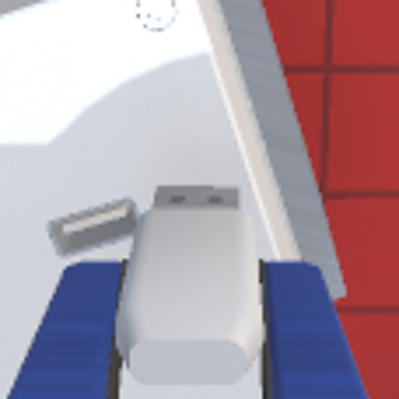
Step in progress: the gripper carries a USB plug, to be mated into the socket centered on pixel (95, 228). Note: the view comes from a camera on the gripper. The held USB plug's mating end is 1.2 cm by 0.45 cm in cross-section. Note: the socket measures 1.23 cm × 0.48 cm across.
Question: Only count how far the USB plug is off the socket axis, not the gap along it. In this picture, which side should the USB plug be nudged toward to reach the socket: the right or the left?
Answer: It should be nudged toward the left.

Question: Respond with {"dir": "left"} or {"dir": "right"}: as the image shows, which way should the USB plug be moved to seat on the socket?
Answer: {"dir": "left"}

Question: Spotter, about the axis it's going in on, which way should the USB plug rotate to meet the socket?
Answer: Counterclockwise

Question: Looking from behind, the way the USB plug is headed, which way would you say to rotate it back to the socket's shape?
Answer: Counterclockwise.

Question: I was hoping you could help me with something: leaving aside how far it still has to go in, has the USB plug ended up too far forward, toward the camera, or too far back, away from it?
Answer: forward

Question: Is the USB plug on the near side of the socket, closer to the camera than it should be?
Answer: Yes

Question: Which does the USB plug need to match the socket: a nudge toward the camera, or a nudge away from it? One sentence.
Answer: It needs a nudge away from the camera.
